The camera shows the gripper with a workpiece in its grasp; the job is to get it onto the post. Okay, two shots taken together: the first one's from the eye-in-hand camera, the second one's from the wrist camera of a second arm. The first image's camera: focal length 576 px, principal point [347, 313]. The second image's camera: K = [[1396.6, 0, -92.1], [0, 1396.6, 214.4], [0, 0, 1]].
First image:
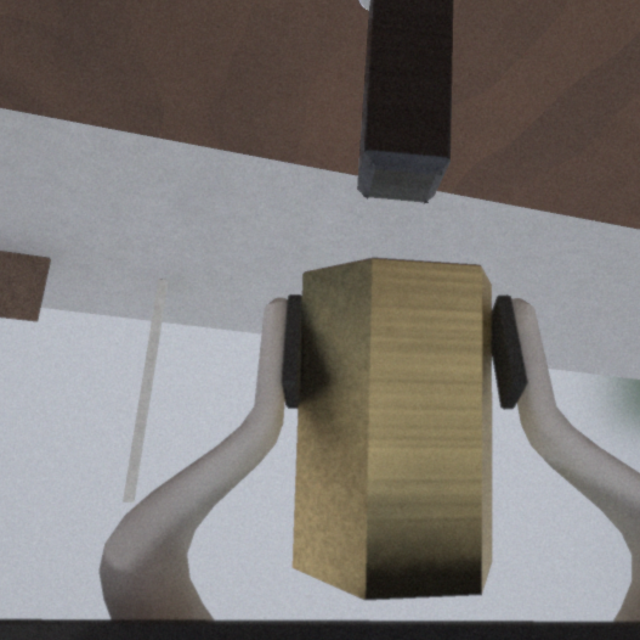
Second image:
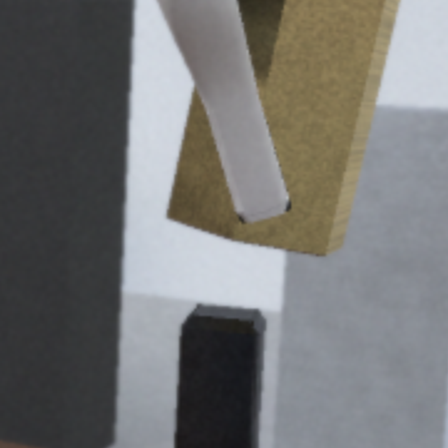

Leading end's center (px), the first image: [400, 277]
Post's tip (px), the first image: [400, 186]
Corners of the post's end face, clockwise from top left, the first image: [370, 166], [442, 172], [427, 205], [363, 199]
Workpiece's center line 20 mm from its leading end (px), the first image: [398, 409]
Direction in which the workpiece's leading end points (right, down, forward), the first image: [0.03, -0.99, 0.12]
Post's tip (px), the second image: [224, 311]
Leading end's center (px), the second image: [254, 234]
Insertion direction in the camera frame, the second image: [-0.02, 0.99, 0.15]
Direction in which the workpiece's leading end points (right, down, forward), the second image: [-0.18, 0.97, 0.16]
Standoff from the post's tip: 13.2 mm
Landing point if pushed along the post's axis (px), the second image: [249, 312]
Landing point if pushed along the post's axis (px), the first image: [403, 199]
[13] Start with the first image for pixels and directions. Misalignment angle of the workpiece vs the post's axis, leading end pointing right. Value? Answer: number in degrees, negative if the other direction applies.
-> -1
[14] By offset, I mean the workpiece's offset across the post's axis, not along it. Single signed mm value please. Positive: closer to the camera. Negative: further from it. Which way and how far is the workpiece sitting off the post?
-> -4.0
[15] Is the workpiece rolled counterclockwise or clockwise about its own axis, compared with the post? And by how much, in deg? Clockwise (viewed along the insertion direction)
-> 7° clockwise
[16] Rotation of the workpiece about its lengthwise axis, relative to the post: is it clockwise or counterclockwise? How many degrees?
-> 7° clockwise
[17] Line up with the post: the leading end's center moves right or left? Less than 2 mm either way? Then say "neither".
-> neither
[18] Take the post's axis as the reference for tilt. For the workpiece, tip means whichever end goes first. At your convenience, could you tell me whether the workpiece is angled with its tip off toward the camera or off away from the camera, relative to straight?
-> Toward
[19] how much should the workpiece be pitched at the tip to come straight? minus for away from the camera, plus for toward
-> -9°
